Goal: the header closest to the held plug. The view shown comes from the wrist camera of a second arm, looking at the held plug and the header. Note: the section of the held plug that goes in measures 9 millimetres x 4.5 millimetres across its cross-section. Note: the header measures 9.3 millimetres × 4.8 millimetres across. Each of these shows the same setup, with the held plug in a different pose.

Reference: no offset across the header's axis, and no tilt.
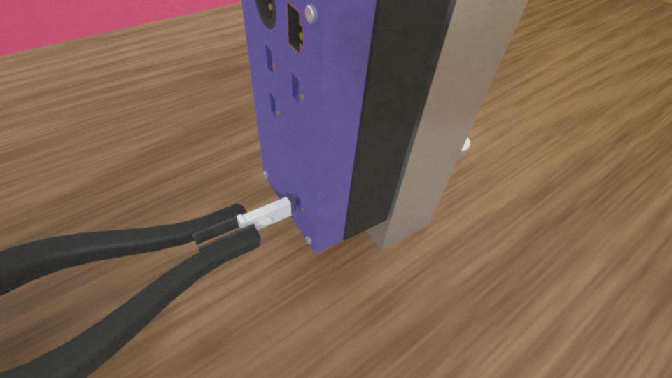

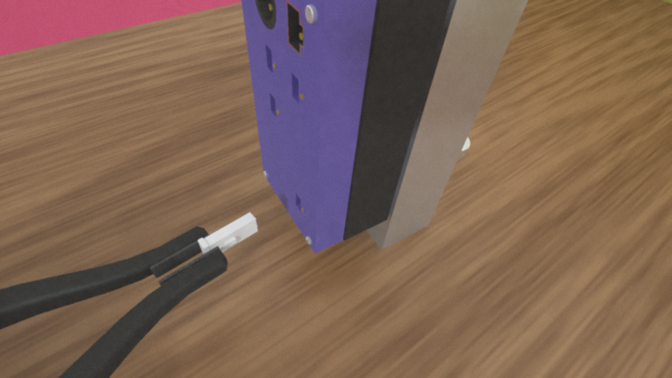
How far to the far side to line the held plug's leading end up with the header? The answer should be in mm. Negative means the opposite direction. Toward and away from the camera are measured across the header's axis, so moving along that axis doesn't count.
4.1
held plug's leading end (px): (254, 221)
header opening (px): (298, 202)
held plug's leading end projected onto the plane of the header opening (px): (300, 201)
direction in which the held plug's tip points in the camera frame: [0.75, -0.46, 0.47]
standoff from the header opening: 22.8 mm

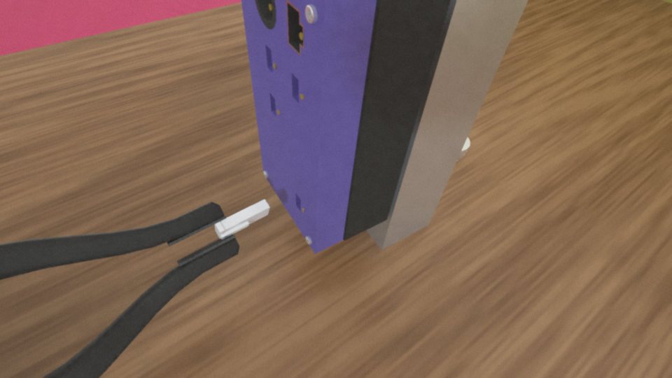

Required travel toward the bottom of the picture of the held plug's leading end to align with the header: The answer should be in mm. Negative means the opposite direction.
3.7

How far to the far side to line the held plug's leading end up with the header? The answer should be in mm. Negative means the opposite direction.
-0.9
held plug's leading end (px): (266, 206)
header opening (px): (298, 202)
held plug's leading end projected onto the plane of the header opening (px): (294, 195)
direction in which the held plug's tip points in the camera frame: [0.80, -0.42, 0.43]
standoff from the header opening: 14.2 mm

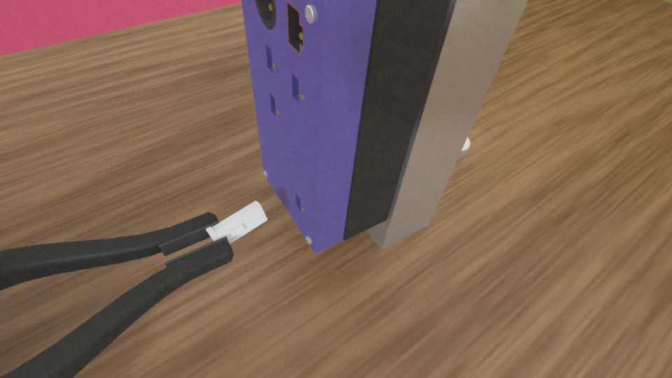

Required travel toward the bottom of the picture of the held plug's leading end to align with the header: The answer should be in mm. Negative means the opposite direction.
3.1

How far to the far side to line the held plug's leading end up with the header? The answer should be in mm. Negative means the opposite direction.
4.0
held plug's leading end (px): (262, 210)
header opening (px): (298, 202)
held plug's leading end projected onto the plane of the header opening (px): (297, 195)
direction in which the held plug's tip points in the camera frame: [0.78, -0.51, 0.37]
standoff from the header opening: 17.7 mm

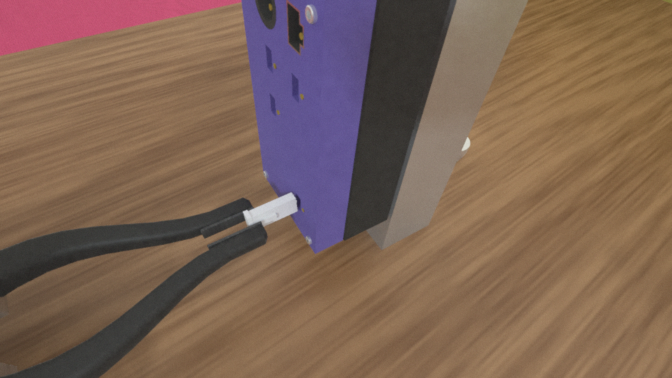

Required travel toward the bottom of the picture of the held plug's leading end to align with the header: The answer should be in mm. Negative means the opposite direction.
0.9

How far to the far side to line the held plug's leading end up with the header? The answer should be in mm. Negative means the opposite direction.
-1.7
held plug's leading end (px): (295, 201)
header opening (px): (298, 202)
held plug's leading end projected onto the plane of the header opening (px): (296, 200)
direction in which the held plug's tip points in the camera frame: [0.85, -0.39, 0.35]
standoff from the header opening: 0.8 mm

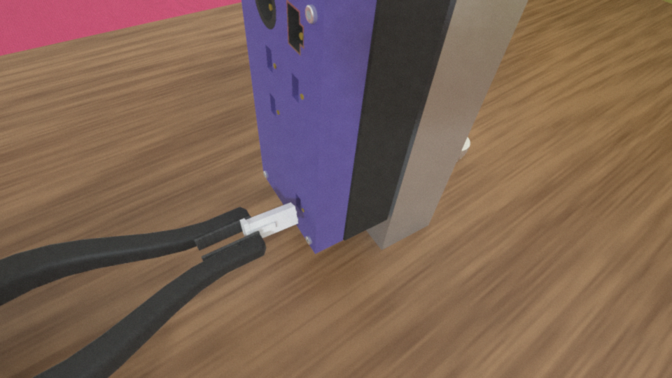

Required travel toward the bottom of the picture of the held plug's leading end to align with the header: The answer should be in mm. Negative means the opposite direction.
-3.8

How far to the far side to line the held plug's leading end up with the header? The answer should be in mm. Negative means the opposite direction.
4.9
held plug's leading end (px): (294, 212)
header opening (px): (298, 202)
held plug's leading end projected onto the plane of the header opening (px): (304, 208)
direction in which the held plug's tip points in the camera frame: [0.84, -0.33, 0.43]
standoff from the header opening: 4.7 mm

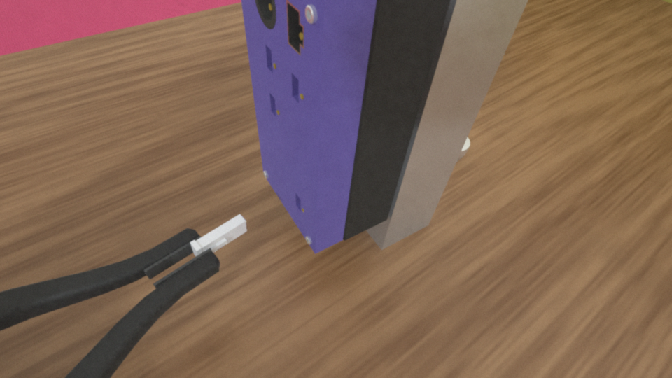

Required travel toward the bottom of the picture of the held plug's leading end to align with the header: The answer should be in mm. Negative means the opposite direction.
1.2

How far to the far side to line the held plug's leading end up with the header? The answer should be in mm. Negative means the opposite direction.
-3.7
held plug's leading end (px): (243, 222)
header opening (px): (298, 202)
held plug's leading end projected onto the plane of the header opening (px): (295, 200)
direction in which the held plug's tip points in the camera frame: [0.72, -0.48, 0.50]
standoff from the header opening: 26.0 mm

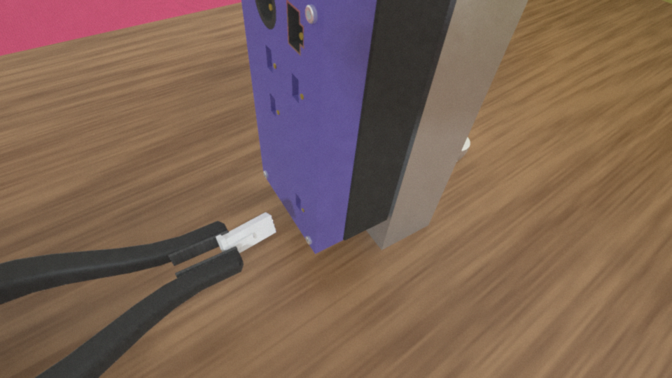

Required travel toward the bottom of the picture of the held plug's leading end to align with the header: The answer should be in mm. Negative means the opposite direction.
-3.4

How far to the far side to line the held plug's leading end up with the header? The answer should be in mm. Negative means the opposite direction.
2.9
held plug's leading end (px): (271, 221)
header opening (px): (298, 202)
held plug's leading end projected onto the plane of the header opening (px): (302, 208)
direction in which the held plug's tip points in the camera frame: [0.75, -0.42, 0.51]
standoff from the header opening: 15.8 mm
